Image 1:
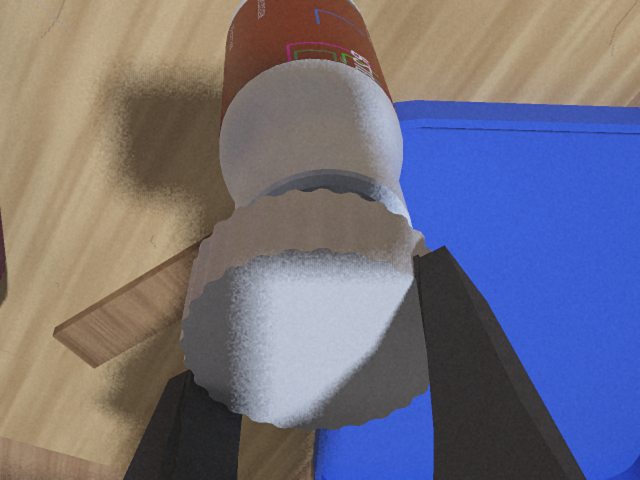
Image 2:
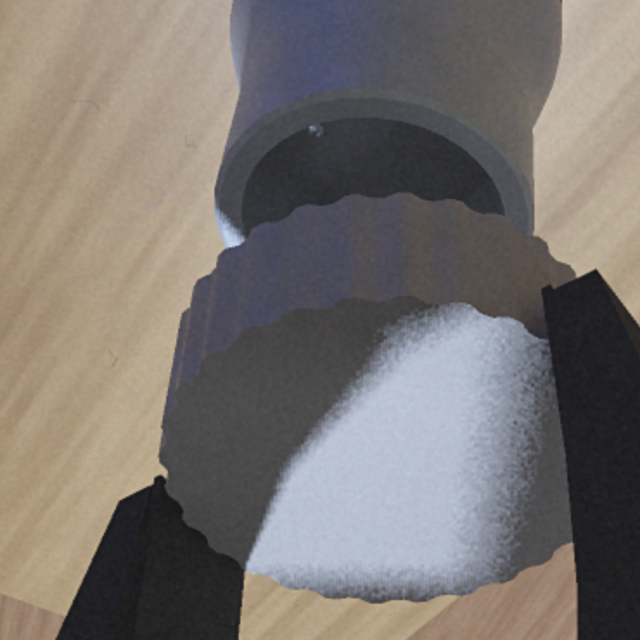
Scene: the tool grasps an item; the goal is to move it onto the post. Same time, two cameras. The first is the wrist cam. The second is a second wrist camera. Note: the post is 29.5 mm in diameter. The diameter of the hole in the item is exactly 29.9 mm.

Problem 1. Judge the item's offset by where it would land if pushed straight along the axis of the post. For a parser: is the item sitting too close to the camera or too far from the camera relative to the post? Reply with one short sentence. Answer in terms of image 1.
It is too close to the camera.

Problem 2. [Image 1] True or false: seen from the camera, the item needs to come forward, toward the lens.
False

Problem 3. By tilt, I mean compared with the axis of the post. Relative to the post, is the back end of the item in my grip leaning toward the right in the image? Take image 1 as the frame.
No

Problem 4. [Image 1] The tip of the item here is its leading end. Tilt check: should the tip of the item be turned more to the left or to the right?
left

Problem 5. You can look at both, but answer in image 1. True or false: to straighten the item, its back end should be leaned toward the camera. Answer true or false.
true

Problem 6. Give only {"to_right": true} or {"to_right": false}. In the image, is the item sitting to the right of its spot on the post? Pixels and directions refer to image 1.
{"to_right": false}

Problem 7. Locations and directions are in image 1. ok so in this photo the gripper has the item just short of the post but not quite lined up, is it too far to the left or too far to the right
too far to the left
